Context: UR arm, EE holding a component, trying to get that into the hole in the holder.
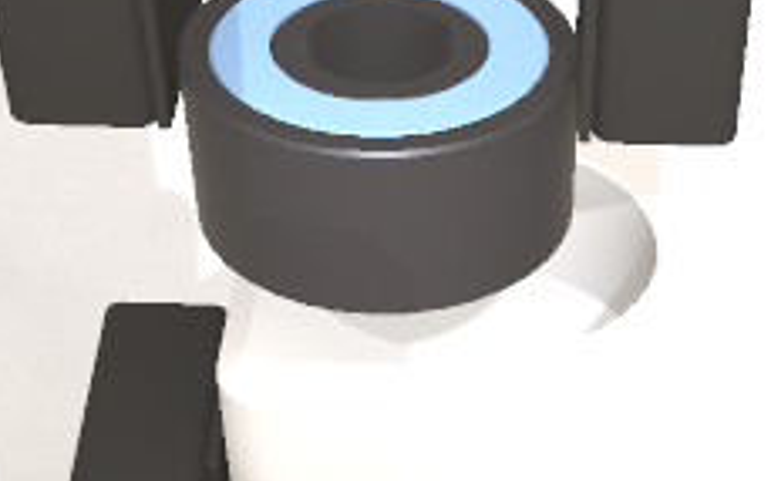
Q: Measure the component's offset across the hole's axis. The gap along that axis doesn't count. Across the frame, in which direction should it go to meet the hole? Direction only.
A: right
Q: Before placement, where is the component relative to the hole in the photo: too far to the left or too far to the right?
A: It's too far to the left.
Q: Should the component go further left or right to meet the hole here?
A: right
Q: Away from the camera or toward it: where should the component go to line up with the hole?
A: Away from it
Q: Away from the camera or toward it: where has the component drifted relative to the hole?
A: Toward it
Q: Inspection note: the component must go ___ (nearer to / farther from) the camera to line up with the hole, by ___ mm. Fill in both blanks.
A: Farther from, 3 mm
